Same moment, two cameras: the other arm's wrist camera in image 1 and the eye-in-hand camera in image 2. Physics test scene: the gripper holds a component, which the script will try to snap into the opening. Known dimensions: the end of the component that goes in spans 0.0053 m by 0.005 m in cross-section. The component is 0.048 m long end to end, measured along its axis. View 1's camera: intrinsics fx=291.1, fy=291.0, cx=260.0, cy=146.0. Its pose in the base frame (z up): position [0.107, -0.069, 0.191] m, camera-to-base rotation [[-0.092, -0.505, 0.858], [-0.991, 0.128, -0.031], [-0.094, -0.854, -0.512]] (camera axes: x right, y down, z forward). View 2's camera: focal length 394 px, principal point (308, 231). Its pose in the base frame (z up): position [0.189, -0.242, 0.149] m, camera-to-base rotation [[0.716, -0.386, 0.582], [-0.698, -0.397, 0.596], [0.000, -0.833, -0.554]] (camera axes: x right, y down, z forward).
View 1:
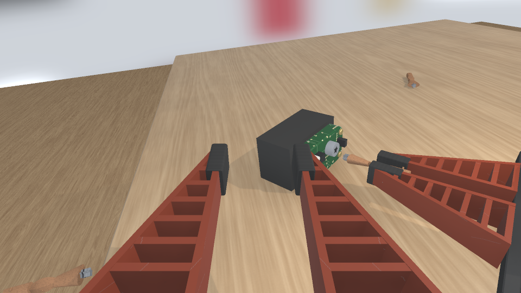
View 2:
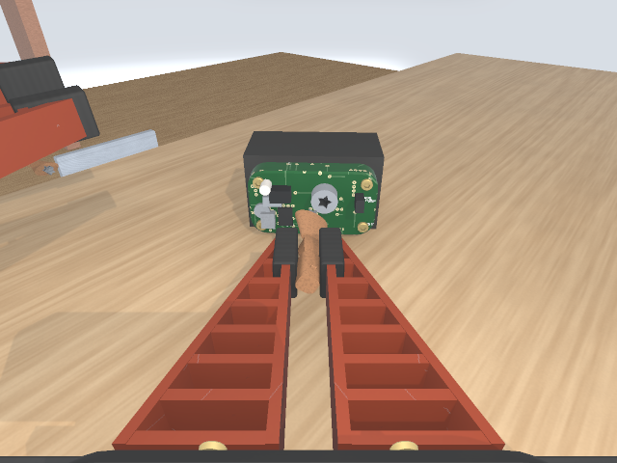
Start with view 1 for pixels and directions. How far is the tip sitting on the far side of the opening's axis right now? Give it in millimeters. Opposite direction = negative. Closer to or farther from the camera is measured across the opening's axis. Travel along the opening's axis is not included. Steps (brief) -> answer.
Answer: View 1: tip at (343, 156), opening at (335, 149)
View 2: tip at (311, 213), opening at (324, 202)
Let g be the gap along the axis, d the offset away from view 1's camera, and s the offset downward in view 1
s ≈ 3.3 mm
In view 1 it looks 7.5 mm out along the axis: 0.92 g + 0.39 d = 7.5
In view 2 it looks -5.4 mm across the axis (right is positive): 0.8 d - 0.59 s = -5.4
Solving: g = 10.0 mm, d = -4.3 mm
Answer: -4.3
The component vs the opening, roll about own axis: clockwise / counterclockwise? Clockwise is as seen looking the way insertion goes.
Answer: clockwise
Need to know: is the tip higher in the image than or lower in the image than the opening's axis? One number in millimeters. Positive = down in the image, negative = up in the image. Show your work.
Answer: Tip at (343, 156), opening at (335, 149)
Gap along the axis ≈ 9.9 mm
Pushed straight in, it lands at (332, 153)
Its miss has a component of 4.1 px down in the image
Scale that way ≈ 1.25 px/mm
Offset = 4.1 / 1.25 = 3.3 mm
Answer: +3.3
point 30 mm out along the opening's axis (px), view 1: (372, 161)
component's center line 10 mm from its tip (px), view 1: (356, 160)
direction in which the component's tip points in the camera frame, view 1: [-0.75, -0.25, 0.62]
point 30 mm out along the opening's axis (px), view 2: (324, 240)
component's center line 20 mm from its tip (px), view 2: (310, 239)
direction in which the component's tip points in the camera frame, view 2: [0.04, -0.52, 0.85]
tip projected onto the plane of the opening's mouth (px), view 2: (312, 202)
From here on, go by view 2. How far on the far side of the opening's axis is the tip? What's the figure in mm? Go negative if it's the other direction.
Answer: +0.3
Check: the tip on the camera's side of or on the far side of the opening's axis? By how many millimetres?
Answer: 0.3 mm to the far side
